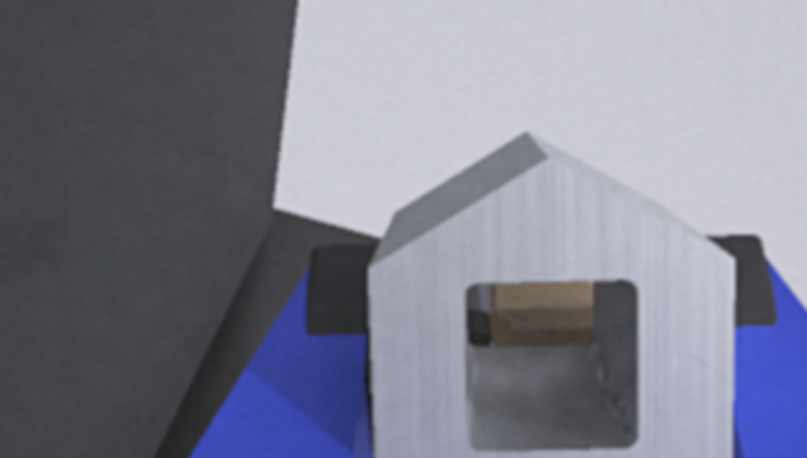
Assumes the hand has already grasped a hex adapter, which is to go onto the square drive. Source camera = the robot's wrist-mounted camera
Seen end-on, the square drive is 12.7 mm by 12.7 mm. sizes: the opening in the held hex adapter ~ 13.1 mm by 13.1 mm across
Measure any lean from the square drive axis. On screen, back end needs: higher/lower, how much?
Higher, 3°

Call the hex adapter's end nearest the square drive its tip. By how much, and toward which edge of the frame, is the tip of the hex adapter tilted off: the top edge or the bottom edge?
3° toward the top edge

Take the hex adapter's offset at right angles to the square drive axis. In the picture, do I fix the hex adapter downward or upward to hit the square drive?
Fix it downward in the picture.

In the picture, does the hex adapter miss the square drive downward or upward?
It misses upward in the picture.

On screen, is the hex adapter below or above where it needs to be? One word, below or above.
above

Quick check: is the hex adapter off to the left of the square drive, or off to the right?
It's off to the left.

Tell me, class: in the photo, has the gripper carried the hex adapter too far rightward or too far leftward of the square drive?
It has carried it too far leftward.

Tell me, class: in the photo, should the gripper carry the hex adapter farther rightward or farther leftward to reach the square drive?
It should carry it farther rightward.
